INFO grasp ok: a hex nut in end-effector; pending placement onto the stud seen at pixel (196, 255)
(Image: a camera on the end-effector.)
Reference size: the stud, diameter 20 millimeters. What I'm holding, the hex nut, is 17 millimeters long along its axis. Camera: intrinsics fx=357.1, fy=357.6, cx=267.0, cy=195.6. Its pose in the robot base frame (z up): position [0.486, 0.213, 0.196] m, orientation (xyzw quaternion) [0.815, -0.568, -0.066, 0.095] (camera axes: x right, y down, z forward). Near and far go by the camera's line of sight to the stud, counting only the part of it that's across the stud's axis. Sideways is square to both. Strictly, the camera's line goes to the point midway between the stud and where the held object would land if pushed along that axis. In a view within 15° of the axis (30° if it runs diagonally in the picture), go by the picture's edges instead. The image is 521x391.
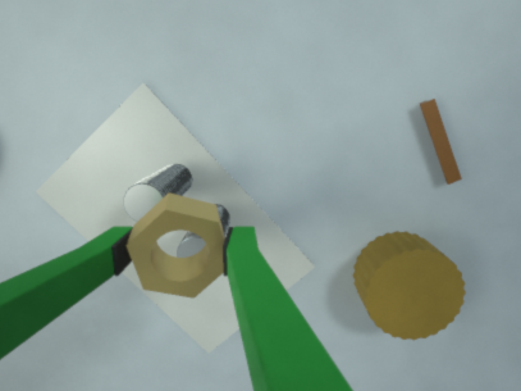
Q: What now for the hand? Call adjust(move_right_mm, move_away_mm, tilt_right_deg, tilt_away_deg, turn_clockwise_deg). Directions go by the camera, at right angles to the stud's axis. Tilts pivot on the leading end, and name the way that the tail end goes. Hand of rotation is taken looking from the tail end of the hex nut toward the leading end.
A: adjust(9.8, 15.8, -13, -1, 0)
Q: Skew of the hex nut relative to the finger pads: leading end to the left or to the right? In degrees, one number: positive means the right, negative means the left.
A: -10.6
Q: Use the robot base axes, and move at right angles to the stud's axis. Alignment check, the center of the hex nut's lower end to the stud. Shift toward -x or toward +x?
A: -x
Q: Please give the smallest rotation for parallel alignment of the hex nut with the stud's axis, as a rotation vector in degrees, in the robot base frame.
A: [-12, 3, 0]
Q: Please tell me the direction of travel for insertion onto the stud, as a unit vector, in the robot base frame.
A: [0.00, 0.00, -1.00]
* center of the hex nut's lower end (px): (182, 235)
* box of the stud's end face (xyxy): [177, 237, 215, 273]
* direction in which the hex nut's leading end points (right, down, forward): [-0.18, -0.34, 0.92]
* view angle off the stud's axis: 25.2°
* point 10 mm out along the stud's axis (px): (192, 264)
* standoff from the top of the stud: 23 mm
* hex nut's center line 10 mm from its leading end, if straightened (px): (175, 244)
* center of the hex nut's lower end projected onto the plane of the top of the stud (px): (193, 218)
